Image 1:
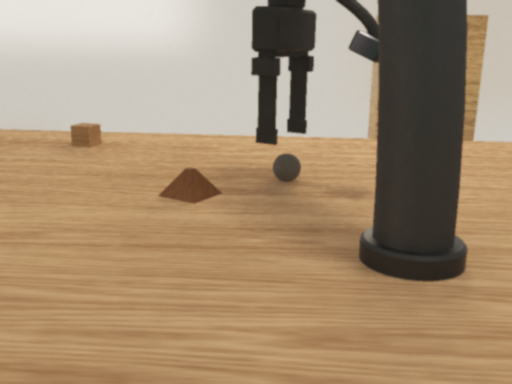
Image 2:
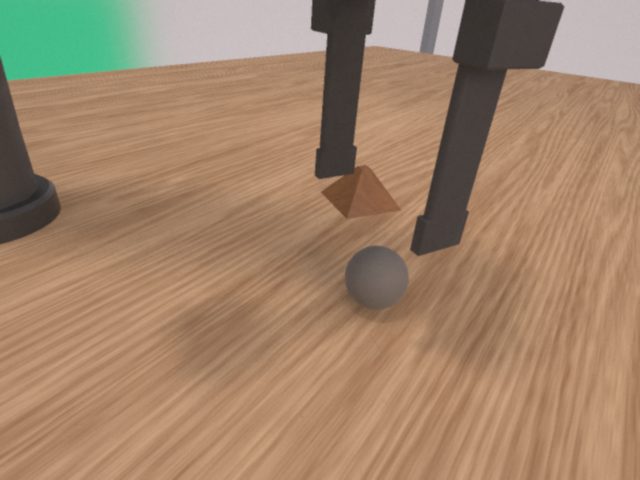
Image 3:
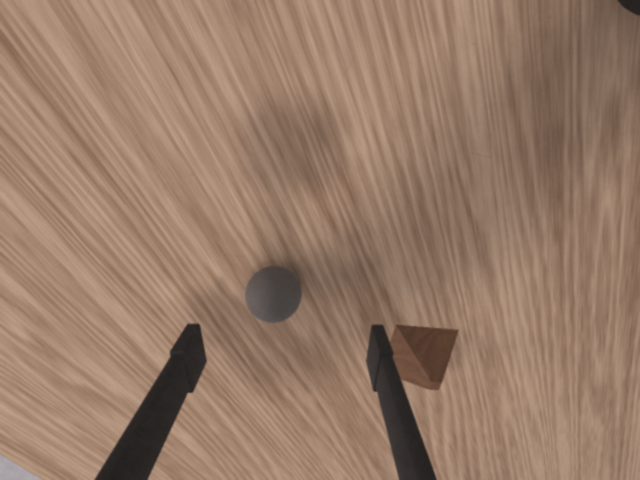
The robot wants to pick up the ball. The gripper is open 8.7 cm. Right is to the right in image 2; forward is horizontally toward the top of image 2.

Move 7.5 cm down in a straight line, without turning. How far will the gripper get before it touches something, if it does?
About 6.1 cm
